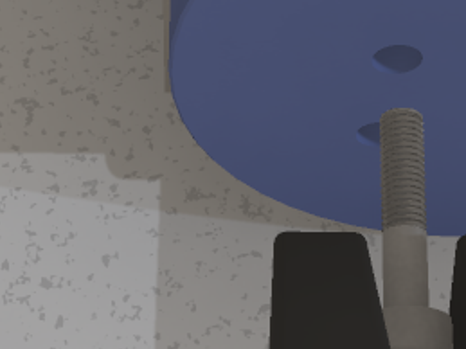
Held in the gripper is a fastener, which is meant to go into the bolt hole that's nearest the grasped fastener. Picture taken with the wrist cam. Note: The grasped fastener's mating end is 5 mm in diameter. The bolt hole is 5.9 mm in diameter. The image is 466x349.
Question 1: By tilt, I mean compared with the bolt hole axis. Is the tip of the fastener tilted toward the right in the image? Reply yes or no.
yes
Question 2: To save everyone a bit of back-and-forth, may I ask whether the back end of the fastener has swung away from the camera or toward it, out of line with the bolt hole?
Away
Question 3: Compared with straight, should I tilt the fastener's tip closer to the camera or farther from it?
Farther from the camera.
